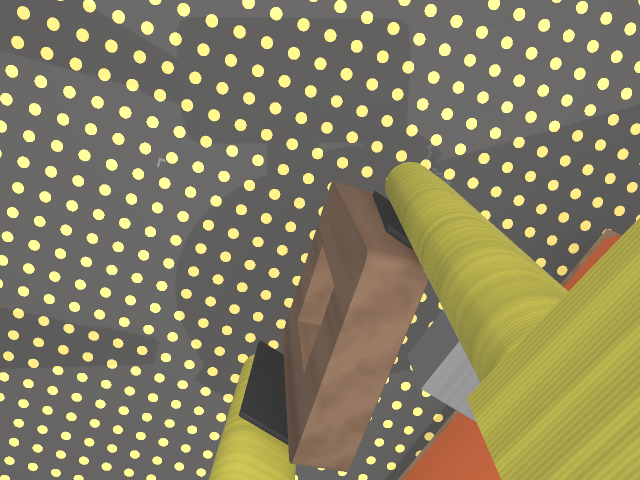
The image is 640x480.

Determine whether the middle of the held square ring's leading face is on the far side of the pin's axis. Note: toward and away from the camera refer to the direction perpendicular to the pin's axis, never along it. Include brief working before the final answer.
Leading end at x=363, y=316, pin at x=432, y=347
Gap along the axis ≈ 17.9 mm
Pushed straight on, it lands at x=425, y=354
Its miss has a component of 2.7 px away from the camera
Scale that way ≈ 2.08 px/mm
Offset = 2.7 / 2.08 = 1.3 mm
Answer: yes
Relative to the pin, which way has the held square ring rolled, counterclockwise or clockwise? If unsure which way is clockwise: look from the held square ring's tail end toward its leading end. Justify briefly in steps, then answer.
Across its leading end, its midline runs from x=331, y=398 to x=399, y=221
Matched to the pin, that would run from x=332, y=403 to x=397, y=219
So it's rolled about 4° clockwise
Answer: clockwise
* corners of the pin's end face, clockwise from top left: x=442, y=309, x=462, y=337, x=420, y=388, x=406, y=355
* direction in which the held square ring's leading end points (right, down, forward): [0.95, 0.24, 0.20]
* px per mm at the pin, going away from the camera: 2.1
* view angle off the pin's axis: 62°
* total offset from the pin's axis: 2.6 mm
